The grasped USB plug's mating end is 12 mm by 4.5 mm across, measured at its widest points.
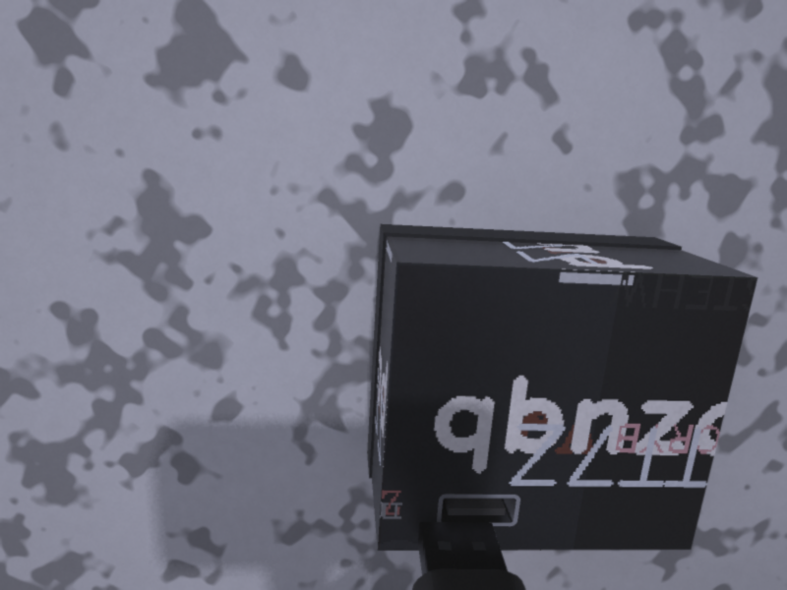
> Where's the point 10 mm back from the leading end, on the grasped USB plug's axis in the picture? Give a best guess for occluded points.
(465, 579)

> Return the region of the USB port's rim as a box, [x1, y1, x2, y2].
[440, 497, 516, 522]

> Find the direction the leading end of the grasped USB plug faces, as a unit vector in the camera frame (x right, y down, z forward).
[-0.04, -0.27, 0.96]

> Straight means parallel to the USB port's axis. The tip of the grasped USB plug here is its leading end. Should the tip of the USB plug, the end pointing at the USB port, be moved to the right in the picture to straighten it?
No

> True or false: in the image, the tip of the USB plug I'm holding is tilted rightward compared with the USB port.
True

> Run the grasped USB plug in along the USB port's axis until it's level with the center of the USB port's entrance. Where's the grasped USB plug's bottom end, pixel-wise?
(453, 527)

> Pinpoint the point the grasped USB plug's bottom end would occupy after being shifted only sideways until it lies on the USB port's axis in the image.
(480, 516)

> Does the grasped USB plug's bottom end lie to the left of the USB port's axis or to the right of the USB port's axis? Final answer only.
left

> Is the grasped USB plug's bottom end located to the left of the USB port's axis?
yes

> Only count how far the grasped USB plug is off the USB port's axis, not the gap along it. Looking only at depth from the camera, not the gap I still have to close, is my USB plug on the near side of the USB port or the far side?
It's on the far side.

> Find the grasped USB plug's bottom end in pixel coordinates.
(455, 533)

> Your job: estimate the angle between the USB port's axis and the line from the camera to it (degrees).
39.1

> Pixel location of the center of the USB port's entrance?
(478, 510)

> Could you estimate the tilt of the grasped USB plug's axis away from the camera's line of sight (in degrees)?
39.5
